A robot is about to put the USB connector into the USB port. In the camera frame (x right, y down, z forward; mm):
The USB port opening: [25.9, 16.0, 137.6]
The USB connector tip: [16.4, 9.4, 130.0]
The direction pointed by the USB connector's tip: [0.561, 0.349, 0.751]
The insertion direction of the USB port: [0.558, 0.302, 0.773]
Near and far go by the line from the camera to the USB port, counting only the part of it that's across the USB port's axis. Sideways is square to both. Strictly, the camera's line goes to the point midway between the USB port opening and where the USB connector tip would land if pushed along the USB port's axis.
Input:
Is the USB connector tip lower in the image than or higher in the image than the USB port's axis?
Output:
higher
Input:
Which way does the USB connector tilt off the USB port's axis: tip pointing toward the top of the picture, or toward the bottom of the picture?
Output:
down
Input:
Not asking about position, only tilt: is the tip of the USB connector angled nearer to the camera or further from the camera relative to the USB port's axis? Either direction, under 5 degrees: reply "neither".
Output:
neither
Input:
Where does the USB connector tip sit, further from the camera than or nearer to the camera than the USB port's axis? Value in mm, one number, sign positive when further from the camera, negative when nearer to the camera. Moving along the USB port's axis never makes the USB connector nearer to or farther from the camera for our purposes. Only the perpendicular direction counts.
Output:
4
